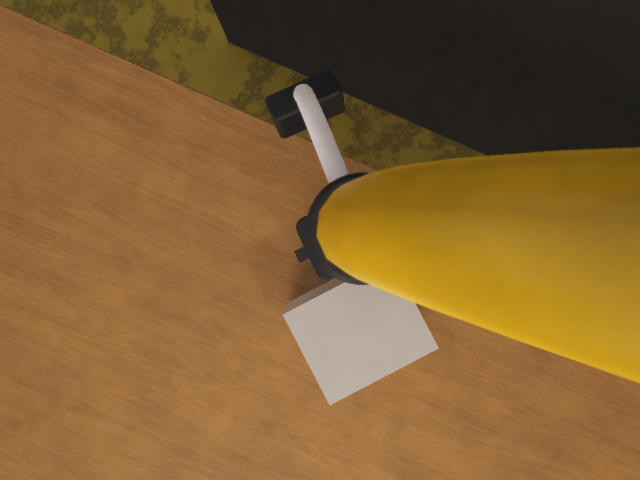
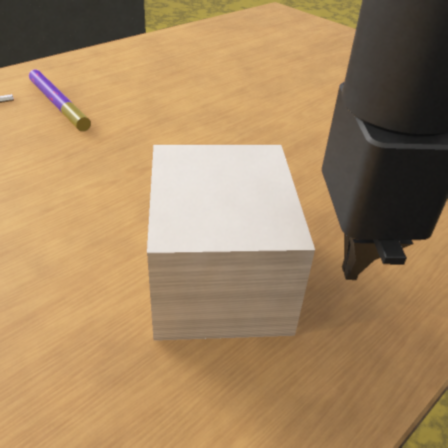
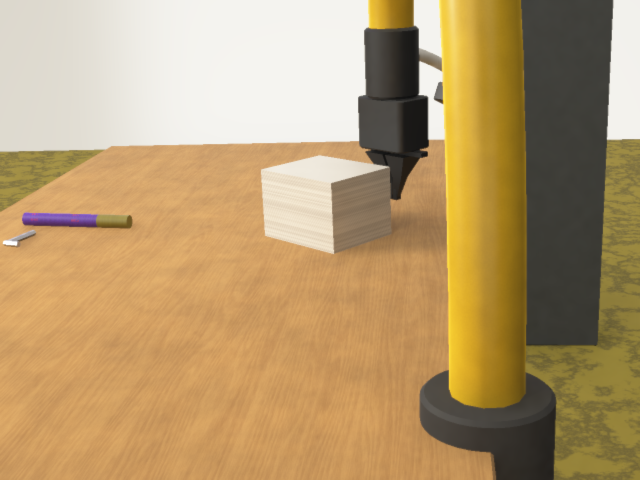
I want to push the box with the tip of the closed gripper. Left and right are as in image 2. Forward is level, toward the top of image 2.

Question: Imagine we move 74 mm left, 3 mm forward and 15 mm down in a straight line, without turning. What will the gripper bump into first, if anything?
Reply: The box
